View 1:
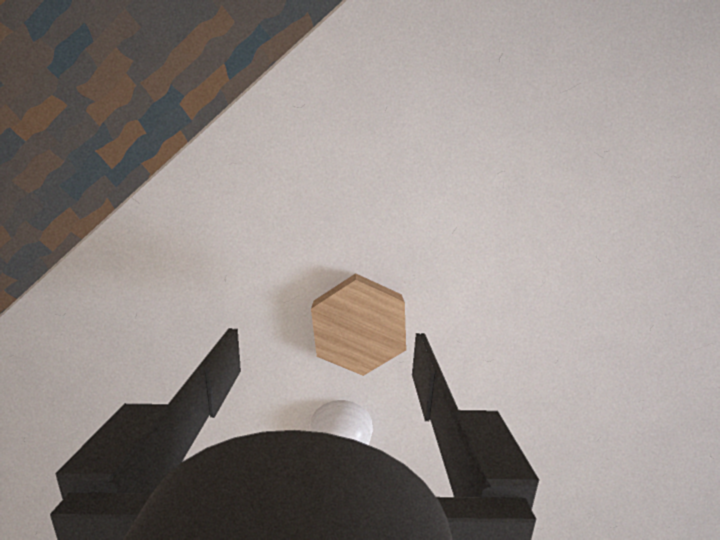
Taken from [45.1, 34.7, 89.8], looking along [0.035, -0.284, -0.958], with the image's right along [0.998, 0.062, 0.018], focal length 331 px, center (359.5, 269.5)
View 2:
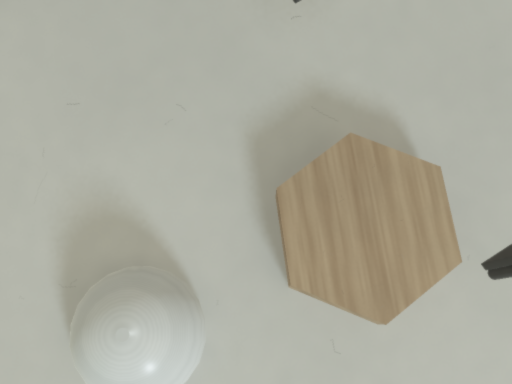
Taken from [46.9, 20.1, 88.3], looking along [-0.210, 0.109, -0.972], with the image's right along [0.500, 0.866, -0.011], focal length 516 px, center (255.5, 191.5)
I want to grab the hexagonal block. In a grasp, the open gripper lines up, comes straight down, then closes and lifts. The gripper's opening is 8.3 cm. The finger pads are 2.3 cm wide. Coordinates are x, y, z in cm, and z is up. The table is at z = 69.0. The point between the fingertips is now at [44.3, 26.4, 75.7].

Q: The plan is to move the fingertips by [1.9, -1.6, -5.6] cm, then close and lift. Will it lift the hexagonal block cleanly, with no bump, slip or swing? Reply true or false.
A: true

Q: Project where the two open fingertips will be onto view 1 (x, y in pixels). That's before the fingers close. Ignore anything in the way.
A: [297, 328] and [423, 332]

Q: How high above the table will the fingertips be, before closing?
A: 1.1 cm
